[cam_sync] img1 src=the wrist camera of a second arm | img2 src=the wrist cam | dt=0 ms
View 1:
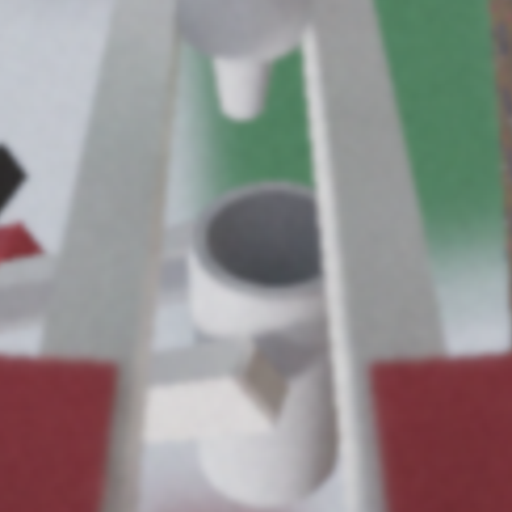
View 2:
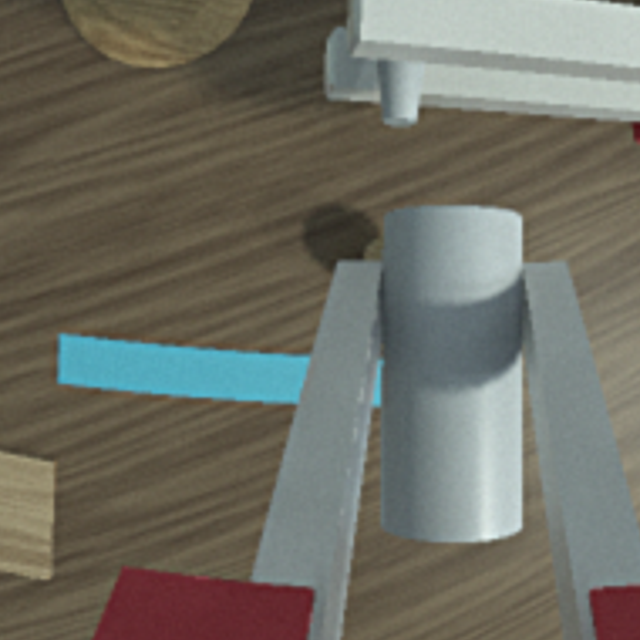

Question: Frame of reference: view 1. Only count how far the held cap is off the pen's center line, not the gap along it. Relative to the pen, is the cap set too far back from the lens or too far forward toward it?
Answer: Too far forward toward the lens, 9 mm.
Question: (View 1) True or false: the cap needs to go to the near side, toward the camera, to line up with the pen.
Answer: False
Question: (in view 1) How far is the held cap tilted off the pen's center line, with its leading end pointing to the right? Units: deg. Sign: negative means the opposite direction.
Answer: 0
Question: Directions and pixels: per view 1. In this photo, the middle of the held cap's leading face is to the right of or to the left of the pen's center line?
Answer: Right
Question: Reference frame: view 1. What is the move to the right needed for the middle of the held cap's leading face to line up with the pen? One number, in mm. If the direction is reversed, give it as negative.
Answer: -4
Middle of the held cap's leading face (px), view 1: (275, 236)
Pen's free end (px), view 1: (243, 106)
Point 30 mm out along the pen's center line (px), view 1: (243, 280)
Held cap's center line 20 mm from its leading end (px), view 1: (272, 343)
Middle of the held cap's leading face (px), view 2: (452, 215)
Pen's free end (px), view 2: (399, 122)
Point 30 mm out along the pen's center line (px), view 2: (395, 334)
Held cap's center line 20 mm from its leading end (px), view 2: (452, 352)
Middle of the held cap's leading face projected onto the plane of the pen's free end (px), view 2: (453, 133)
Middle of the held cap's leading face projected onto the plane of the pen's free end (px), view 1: (277, 156)
